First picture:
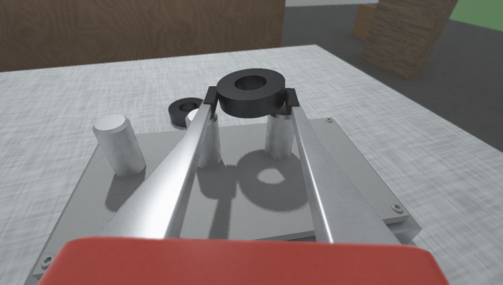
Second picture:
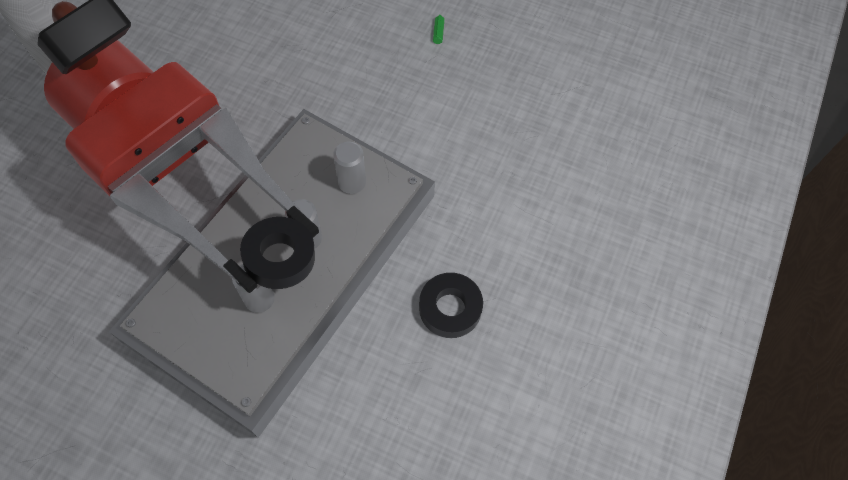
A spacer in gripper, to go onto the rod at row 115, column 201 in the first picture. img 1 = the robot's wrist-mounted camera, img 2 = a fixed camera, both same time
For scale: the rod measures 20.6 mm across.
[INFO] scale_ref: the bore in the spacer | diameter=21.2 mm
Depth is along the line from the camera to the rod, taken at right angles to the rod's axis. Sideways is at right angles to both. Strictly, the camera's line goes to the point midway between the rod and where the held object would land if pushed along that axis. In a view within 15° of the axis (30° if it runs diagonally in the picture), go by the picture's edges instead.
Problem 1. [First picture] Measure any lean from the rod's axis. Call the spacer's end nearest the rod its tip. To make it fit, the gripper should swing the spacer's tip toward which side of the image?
Left
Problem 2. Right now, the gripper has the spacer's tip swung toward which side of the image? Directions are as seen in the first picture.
Right
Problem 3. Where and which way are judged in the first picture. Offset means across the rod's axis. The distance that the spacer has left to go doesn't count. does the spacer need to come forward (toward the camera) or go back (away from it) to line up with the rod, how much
forward, 12.3 mm
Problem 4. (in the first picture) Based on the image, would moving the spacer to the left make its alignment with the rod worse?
No
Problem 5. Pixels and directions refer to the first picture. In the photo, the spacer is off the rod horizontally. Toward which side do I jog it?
The left side
